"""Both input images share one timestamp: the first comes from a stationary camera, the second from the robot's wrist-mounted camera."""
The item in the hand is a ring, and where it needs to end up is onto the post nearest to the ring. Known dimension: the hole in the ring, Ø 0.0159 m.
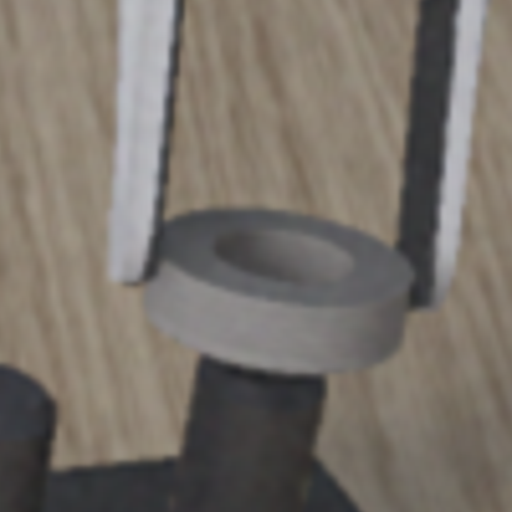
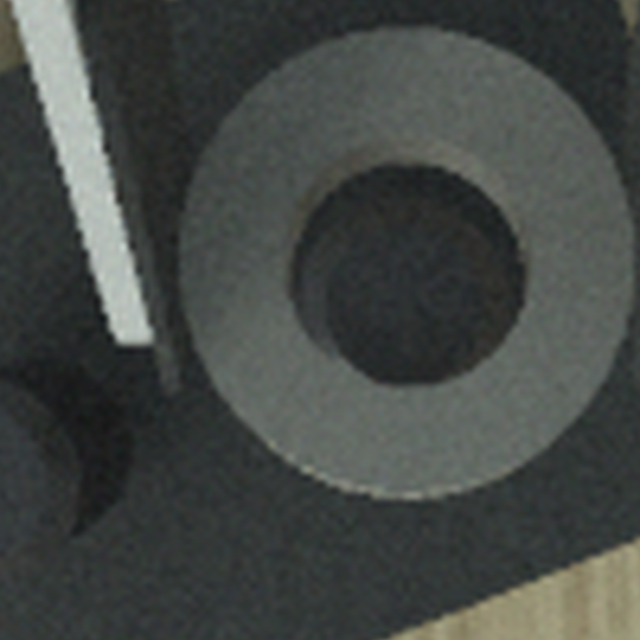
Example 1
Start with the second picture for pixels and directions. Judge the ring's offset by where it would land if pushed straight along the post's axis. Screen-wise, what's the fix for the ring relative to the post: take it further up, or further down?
Take it further down on the screen.
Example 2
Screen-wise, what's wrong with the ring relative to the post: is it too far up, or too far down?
It's too far up on the screen.
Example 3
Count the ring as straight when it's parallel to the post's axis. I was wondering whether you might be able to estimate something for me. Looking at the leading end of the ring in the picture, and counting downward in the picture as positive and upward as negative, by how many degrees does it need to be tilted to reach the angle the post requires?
-9°
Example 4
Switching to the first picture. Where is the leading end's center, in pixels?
(272, 322)
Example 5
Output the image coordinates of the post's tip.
(265, 360)
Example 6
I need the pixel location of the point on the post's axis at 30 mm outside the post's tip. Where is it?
(311, 126)
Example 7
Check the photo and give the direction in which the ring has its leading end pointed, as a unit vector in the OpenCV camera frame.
[-0.12, 0.91, 0.40]
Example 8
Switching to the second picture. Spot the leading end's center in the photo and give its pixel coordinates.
(407, 281)
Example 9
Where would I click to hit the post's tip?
(404, 307)
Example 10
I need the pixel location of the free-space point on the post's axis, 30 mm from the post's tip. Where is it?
(404, 316)
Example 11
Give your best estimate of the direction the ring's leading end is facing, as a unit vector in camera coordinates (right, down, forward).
[-0.02, -0.09, 1.00]
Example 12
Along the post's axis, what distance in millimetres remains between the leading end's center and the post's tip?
3.9 mm
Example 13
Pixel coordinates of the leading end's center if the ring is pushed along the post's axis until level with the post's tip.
(407, 280)
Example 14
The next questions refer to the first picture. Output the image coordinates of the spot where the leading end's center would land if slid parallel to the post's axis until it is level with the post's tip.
(266, 352)
